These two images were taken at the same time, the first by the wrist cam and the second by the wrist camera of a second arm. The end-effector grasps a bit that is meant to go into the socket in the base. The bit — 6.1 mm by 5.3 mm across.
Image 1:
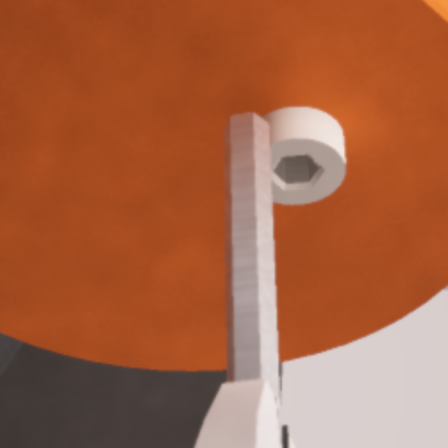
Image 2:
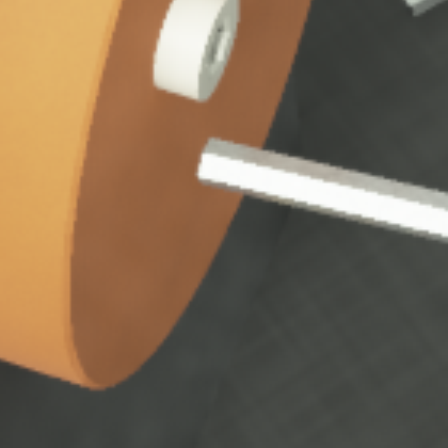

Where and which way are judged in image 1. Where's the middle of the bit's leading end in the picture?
(246, 125)
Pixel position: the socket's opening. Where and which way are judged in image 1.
(296, 173)
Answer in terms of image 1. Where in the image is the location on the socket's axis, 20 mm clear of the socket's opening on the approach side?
(301, 287)
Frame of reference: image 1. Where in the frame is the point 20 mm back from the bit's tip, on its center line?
(249, 254)
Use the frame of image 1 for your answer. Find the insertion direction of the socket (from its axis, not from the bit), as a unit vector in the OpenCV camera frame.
[0.00, -0.88, 0.48]
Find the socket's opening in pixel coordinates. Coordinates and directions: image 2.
(218, 47)
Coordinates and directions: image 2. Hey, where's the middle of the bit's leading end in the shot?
(203, 160)
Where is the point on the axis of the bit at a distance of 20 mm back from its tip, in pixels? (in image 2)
(356, 196)
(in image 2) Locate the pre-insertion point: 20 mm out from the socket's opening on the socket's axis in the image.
(367, 93)
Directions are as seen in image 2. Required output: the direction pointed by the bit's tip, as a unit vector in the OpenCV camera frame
[-0.97, -0.22, 0.10]
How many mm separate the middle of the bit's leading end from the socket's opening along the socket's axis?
2.4 mm
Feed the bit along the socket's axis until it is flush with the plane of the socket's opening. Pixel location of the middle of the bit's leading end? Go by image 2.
(185, 154)
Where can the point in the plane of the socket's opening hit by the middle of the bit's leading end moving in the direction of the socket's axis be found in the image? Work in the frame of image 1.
(245, 111)
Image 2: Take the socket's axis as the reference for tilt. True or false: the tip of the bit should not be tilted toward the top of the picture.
False
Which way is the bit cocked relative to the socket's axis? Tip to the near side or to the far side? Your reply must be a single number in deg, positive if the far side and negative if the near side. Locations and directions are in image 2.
-1
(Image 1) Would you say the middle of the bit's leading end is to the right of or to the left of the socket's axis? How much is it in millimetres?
6.7 mm left
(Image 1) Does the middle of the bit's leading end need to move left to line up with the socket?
no
